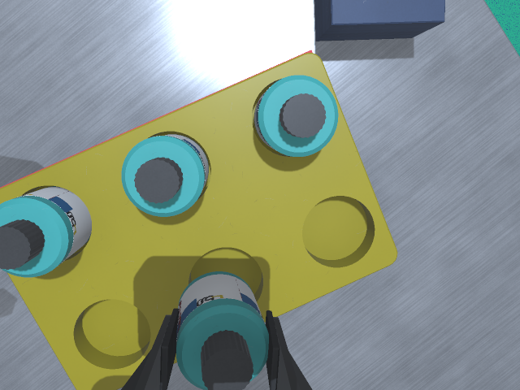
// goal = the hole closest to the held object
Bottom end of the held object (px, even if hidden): (216, 306)
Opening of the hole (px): (226, 283)
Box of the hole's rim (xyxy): [188, 247, 263, 318]
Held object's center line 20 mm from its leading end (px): (220, 328)
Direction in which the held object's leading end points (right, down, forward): [-0.20, -0.16, 0.97]
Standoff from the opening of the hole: 22.1 mm
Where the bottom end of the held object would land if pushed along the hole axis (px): (218, 286)
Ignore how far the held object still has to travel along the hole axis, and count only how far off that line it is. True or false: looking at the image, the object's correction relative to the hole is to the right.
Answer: True
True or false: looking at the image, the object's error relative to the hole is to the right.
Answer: False
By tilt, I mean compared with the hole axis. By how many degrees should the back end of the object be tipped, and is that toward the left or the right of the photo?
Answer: 6°, toward the left.
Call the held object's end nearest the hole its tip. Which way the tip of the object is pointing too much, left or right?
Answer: It points too much to the left.
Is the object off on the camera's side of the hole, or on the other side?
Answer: the other side
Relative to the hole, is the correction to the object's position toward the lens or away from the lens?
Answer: Toward the lens
